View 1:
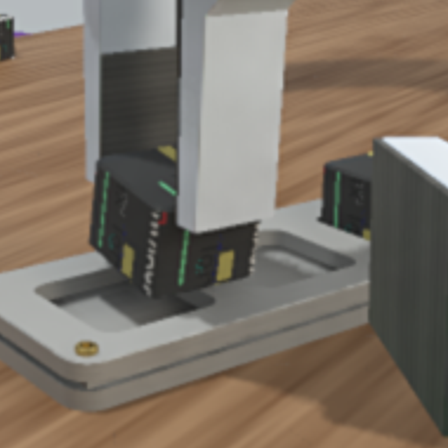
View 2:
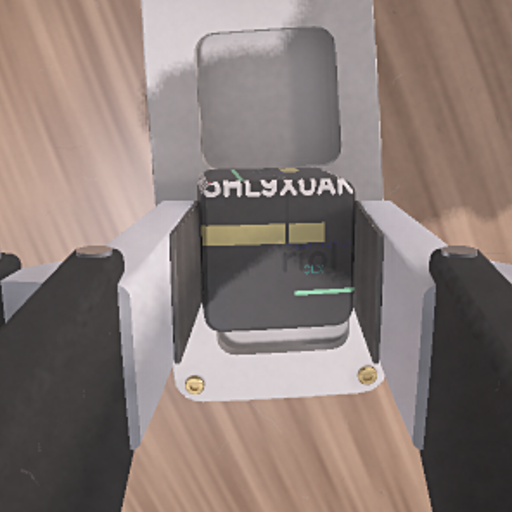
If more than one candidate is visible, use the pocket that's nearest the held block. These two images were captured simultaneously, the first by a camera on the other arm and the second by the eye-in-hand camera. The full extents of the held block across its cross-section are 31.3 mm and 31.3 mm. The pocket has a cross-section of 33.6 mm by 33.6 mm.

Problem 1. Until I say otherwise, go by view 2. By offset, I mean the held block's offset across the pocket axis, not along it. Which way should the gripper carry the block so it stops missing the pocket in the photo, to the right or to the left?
It should carry it to the right.
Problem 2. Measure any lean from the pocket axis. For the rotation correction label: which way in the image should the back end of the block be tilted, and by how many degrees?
Left, 9.2°
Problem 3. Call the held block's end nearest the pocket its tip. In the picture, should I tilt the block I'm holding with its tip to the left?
No
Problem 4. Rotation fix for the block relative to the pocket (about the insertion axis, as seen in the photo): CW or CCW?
CCW
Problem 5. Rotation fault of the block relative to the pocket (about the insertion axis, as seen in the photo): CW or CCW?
CW
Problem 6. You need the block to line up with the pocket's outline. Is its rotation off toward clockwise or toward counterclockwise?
It's off toward clockwise.
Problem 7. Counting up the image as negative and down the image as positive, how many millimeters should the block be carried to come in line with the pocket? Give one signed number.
+15 mm
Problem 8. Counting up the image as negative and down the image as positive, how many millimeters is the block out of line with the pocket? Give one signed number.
-15 mm
